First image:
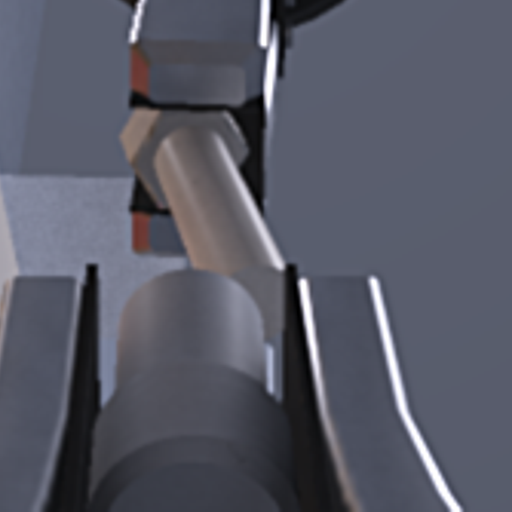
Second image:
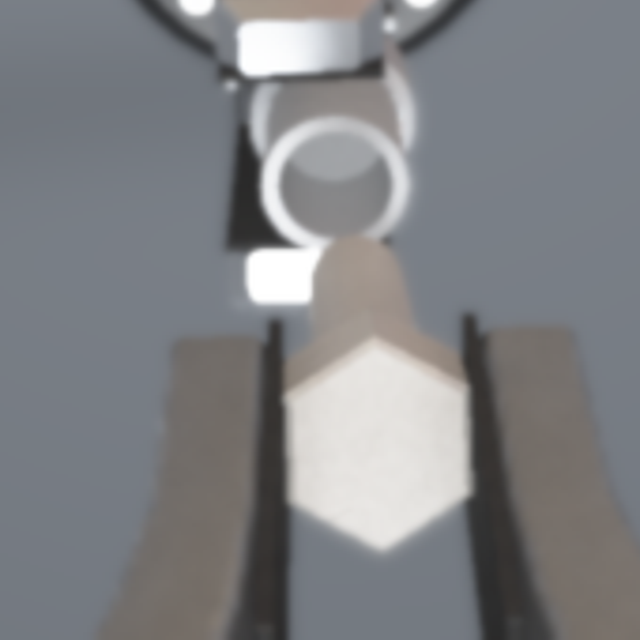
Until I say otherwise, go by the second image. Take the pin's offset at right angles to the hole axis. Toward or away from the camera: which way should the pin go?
Toward the camera
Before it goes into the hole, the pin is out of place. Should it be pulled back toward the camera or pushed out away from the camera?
Pulled back
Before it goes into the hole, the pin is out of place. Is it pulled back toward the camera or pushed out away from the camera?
Pushed out
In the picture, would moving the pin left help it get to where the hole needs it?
Yes
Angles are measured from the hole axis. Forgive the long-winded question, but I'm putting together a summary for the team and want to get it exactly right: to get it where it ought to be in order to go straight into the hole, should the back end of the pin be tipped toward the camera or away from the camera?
Away
